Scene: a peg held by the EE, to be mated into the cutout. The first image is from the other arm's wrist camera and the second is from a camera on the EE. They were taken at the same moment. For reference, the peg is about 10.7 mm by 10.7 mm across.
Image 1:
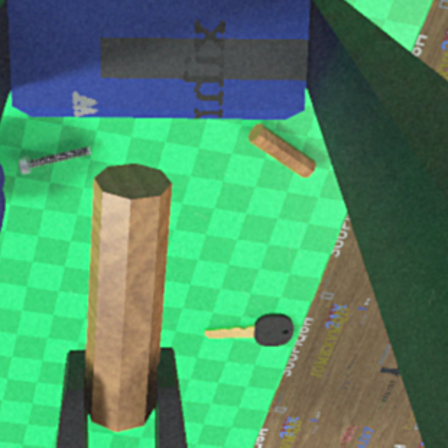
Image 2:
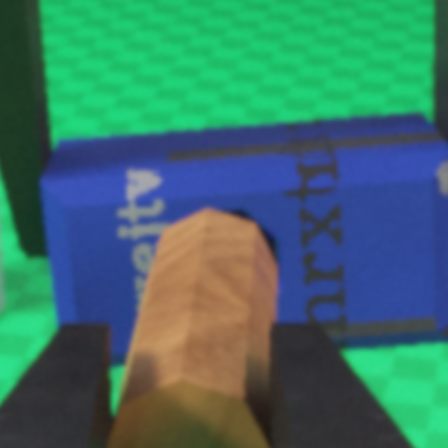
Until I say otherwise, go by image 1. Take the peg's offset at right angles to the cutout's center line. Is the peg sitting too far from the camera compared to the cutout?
No

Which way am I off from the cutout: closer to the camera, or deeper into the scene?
Closer to the camera.

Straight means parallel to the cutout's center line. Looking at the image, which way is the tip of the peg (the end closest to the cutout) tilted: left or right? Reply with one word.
right

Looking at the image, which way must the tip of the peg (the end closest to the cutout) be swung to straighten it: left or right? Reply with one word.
left

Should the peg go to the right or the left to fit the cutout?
It should go to the right.

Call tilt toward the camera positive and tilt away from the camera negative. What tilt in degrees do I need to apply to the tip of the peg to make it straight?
-3°

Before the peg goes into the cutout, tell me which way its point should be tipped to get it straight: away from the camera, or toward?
Away
